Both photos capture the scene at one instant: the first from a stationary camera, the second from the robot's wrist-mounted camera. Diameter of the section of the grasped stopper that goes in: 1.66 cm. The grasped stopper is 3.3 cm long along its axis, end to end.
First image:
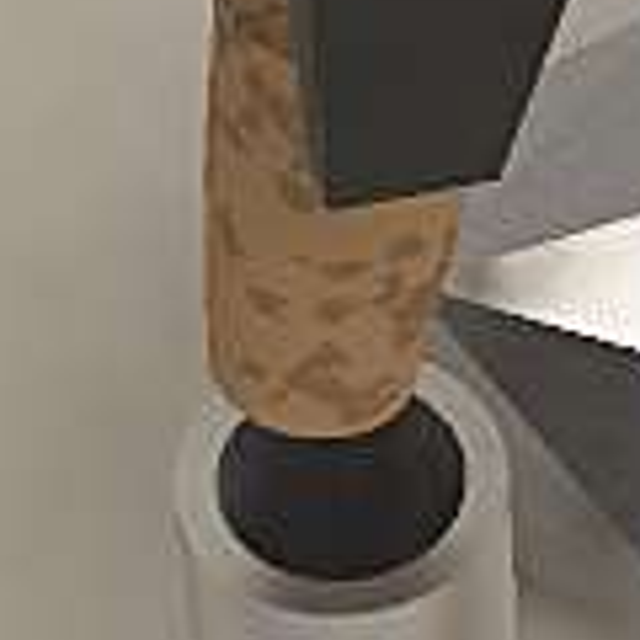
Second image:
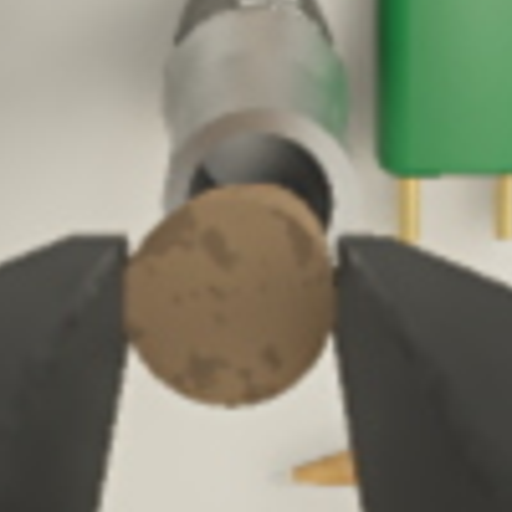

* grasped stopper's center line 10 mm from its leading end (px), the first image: x=327, y=251
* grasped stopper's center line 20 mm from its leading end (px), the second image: x=241, y=278
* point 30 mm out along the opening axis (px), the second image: x=264, y=295
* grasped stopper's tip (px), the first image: x=312, y=362
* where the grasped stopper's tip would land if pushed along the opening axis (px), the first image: x=323, y=476
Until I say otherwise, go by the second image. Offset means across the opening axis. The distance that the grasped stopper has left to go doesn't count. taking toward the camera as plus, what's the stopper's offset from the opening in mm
-1.1 mm
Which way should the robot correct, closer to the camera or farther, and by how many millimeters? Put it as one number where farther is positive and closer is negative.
-1.1 mm
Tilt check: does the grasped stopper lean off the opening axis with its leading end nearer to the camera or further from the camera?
further
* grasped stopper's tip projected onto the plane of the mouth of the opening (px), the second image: x=255, y=213
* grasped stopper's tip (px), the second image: x=257, y=247
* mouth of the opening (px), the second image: x=260, y=204
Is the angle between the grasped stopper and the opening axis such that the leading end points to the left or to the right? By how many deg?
4° right
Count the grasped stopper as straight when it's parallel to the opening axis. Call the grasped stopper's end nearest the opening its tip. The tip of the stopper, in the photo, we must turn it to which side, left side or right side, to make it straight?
left
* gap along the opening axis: 12.6 mm
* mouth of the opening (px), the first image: x=341, y=478
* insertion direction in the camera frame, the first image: [-0.01, 0.57, 0.82]
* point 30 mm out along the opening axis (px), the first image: x=315, y=194
